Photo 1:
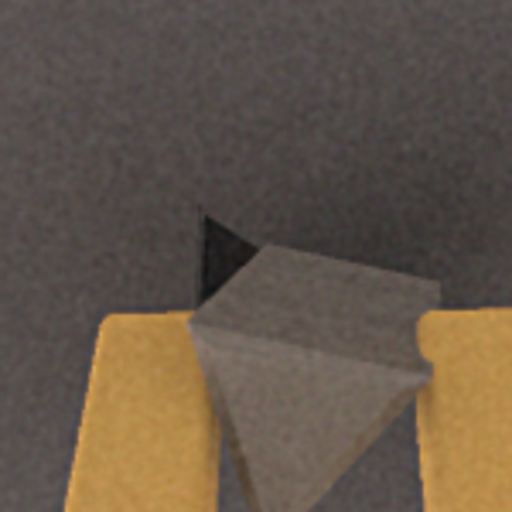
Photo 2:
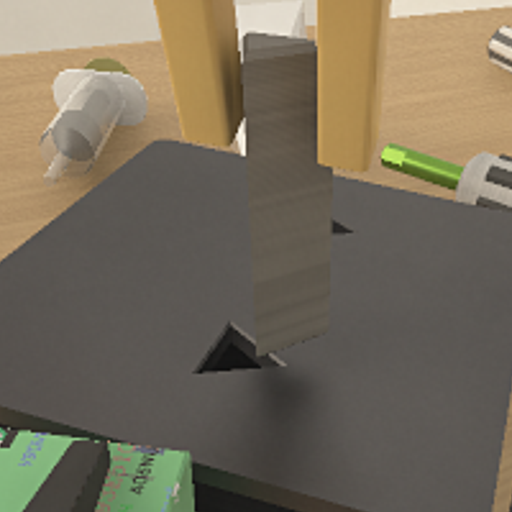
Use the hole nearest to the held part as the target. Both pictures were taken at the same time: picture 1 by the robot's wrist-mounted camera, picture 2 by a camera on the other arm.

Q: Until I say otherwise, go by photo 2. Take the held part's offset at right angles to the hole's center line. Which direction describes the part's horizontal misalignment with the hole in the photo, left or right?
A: Right

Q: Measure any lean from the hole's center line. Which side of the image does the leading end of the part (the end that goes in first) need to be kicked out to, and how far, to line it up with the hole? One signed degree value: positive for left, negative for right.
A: 3°

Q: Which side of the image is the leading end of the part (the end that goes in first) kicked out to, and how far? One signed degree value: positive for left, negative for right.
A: -3°

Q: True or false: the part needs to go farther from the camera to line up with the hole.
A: True

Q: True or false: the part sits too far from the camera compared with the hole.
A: False

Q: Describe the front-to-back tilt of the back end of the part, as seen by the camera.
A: Leaning away from the camera

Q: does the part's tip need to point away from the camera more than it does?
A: yes

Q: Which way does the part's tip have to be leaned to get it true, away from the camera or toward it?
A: Away

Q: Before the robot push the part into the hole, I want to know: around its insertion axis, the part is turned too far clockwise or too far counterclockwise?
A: Too far counterclockwise

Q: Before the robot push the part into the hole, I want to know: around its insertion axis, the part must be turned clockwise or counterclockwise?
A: Clockwise
